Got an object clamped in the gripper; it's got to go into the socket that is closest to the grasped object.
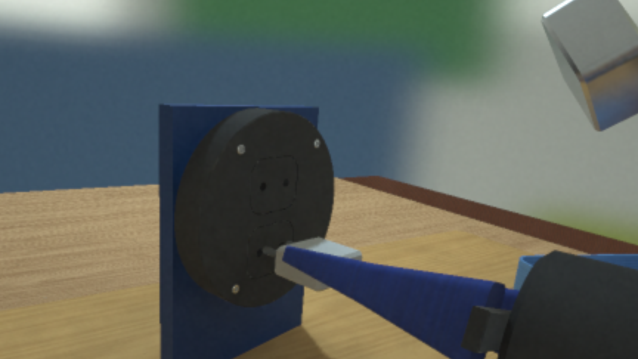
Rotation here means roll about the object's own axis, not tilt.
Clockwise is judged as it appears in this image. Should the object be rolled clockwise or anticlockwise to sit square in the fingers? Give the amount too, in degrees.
clockwise, 19°

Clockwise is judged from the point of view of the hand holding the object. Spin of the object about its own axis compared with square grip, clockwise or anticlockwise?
anticlockwise
